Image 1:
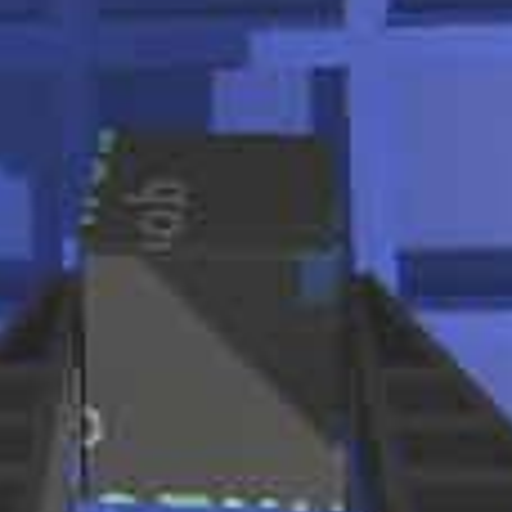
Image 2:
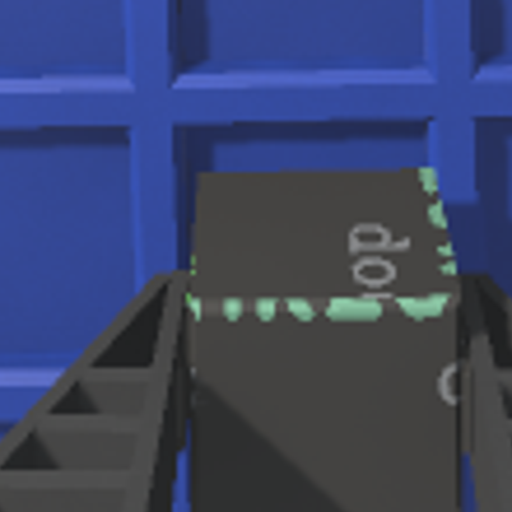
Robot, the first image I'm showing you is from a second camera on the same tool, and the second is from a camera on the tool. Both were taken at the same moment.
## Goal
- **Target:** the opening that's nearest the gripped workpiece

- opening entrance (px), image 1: (222, 191)
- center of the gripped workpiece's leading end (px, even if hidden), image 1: (216, 239)
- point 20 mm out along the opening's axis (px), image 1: (225, 293)
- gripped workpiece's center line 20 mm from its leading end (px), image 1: (211, 353)
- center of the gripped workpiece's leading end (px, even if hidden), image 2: (317, 281)
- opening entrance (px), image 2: (309, 250)
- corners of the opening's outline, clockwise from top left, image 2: (181, 133), (428, 127), (437, 368), (191, 373)
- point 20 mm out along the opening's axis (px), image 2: (309, 364)
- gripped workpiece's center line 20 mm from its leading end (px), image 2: (325, 405)
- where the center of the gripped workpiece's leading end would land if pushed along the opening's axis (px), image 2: (317, 239)
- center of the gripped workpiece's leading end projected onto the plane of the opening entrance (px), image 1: (215, 201)
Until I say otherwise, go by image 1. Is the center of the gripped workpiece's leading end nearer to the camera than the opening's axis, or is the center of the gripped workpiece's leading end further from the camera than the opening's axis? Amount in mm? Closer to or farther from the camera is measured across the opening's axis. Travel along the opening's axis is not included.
further, 1.4 mm
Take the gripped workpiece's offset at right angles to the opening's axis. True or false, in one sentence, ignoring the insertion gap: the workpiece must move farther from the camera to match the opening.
False, it must not move farther from the camera.
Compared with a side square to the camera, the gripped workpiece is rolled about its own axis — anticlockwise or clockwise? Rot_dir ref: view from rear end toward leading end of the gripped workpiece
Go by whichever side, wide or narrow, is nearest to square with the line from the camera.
anticlockwise
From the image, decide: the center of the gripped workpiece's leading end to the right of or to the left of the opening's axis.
left
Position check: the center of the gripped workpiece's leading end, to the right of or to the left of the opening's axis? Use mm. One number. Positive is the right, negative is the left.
-1.0
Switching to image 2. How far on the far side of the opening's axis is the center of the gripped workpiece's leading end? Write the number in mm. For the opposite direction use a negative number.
-1.4
